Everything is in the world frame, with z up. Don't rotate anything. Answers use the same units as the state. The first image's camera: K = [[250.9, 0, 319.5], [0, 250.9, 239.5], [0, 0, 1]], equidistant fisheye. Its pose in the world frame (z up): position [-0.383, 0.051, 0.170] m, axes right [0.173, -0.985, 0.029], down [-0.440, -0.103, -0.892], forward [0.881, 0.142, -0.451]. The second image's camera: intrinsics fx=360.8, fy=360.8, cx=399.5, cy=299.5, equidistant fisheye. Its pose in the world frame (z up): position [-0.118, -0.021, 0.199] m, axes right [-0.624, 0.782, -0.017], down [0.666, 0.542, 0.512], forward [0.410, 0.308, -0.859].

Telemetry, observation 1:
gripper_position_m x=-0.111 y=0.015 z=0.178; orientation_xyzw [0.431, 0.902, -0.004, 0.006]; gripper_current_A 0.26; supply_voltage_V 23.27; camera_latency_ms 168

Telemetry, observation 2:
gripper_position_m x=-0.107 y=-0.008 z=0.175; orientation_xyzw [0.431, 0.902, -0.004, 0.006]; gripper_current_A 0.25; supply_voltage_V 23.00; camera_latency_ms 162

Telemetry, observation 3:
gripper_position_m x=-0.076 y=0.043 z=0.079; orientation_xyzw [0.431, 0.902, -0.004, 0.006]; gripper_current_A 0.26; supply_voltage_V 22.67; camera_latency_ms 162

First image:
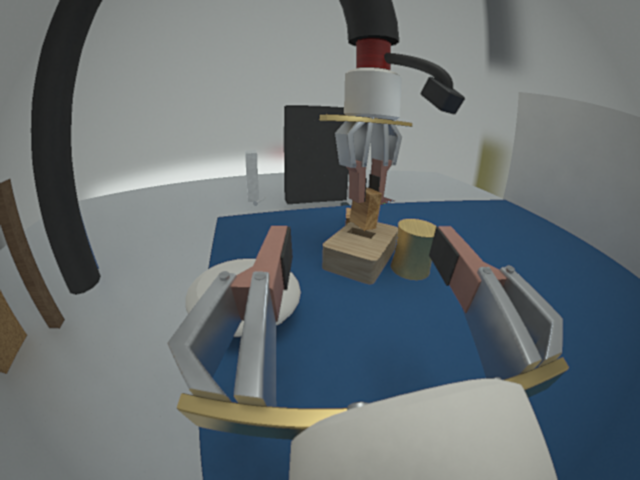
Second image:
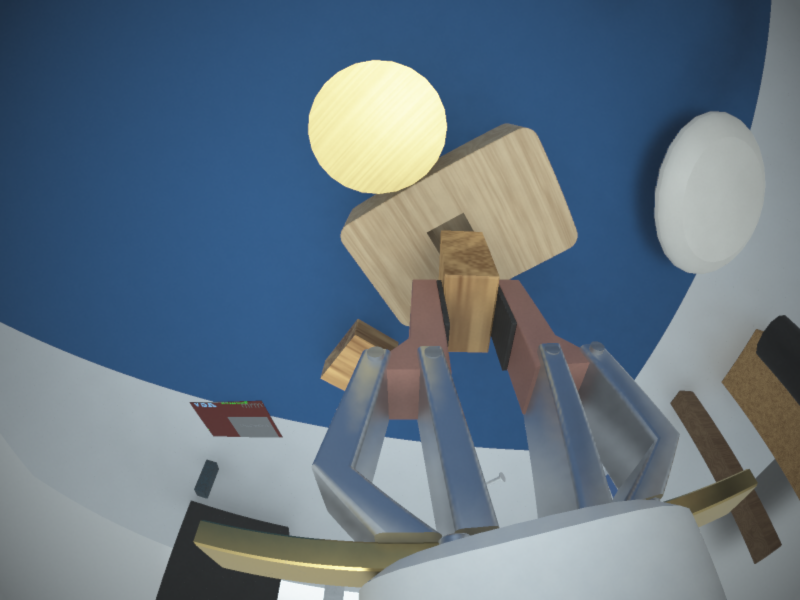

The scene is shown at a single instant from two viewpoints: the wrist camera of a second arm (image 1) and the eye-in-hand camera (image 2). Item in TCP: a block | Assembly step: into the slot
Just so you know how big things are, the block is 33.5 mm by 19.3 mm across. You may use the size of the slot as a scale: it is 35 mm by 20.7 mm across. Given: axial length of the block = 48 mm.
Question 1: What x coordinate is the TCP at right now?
-0.076 m
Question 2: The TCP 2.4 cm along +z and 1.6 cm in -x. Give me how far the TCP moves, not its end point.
x=-0.016 y=0.000 z=0.024
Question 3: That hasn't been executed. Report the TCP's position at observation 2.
x=-0.107 y=-0.008 z=0.175
